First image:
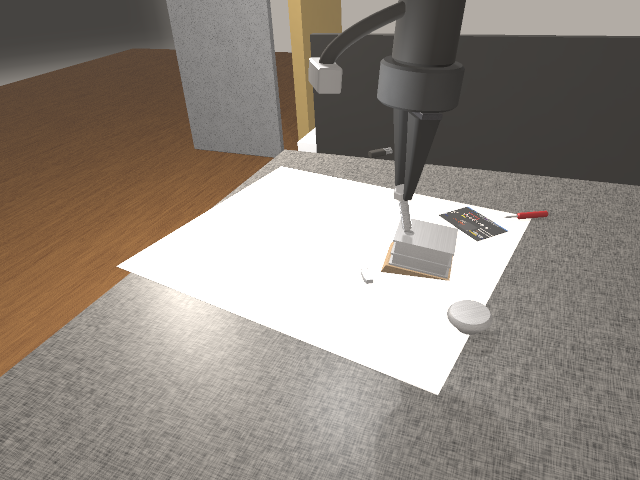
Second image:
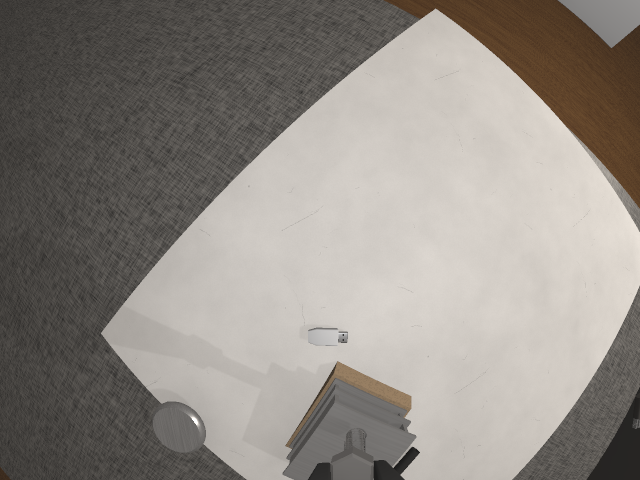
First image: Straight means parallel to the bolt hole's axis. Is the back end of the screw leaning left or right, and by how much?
Left, 14°
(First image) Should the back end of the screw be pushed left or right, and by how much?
Right, 14°
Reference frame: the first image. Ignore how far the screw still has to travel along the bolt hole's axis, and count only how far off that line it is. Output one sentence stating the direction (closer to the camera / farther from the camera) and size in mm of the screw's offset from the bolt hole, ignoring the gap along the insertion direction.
The screw is 3.2 mm closer to the camera.
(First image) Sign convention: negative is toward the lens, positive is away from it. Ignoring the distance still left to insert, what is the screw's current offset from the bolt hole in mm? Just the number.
-3.2
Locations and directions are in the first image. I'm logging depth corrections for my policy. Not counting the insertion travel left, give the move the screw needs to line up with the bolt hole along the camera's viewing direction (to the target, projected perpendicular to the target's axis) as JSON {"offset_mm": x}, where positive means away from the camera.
{"offset_mm": 3.2}
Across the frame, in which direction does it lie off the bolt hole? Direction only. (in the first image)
left
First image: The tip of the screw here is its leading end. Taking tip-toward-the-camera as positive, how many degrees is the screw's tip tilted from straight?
-12 degrees
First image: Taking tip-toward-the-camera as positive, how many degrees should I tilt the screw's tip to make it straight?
12 degrees
